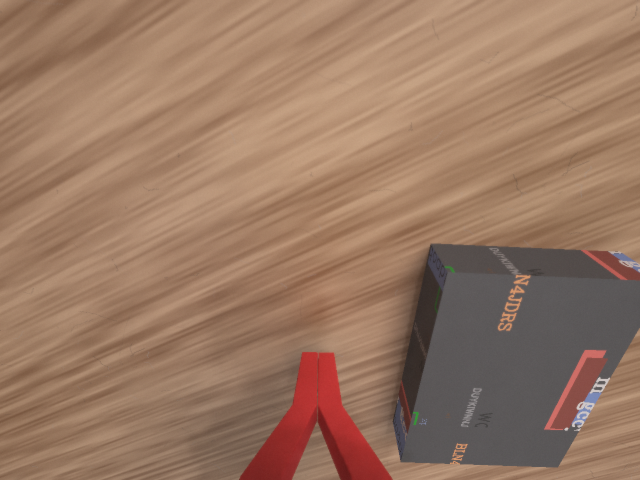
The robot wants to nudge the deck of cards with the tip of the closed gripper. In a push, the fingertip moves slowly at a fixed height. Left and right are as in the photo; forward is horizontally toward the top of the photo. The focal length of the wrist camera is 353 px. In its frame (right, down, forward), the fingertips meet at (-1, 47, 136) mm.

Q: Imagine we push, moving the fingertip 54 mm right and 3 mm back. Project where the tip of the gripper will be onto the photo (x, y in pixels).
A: (455, 368)

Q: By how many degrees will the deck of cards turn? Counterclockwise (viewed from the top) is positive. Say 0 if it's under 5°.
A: 0

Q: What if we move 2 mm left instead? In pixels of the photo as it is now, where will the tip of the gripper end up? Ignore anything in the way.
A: (314, 361)

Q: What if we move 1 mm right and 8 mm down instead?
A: (320, 345)
